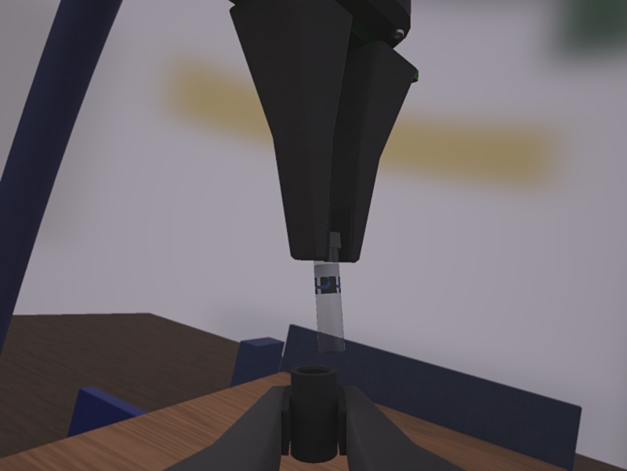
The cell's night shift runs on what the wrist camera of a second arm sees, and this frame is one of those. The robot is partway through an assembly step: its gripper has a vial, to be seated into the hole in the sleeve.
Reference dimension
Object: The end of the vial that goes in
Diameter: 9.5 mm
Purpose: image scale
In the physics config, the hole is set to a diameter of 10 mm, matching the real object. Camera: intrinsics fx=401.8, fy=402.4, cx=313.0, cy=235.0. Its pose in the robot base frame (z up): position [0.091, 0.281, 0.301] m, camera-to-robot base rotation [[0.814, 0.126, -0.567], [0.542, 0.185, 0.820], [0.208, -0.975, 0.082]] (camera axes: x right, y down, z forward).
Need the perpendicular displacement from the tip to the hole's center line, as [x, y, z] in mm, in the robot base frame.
[4.2, -18.1, -0.8]
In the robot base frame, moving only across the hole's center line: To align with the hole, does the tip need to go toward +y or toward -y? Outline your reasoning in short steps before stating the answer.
Move to the right ≈ -6.1 mm, along [0.83, 0.52, 0.21]
Move away from the viewer ≈ -17.6 mm, along [-0.53, 0.85, -0.03]
y: -6.1 × 0.52 + -17.6 × 0.85 = -18.1 mm
Answer: -y
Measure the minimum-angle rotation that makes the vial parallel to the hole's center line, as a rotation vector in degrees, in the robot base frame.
[0, 4, 0]
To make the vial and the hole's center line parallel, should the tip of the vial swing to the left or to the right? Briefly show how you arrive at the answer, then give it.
Tip at (331,352)
30 mm back along its center line: (326,269)
If it were straight, that would be at (331,269)
The difference has a component of 4.6 px to the left
At about 2.68 px/mm, that's 4.6 / 2.68 = 1.7 mm
Its back end leans asin(1.7 / 30) = 3° that way, so its tip points to the right
Answer: Left
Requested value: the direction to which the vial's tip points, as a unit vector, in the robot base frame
[0.26, 0.09, -0.96]
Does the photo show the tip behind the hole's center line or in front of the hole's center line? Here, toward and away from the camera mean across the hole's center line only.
Behind
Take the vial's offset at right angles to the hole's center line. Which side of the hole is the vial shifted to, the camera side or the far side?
The far side, 17.6 mm.
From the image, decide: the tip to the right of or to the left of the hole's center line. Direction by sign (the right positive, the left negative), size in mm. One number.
6.1
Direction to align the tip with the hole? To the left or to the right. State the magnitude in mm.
Left, 6.1 mm
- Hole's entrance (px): (313,369)
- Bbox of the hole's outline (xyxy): [298, 366, 329, 373]
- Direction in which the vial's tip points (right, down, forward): [0.06, 0.99, -0.15]
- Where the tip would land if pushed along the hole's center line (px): (331,359)
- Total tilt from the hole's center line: 4°
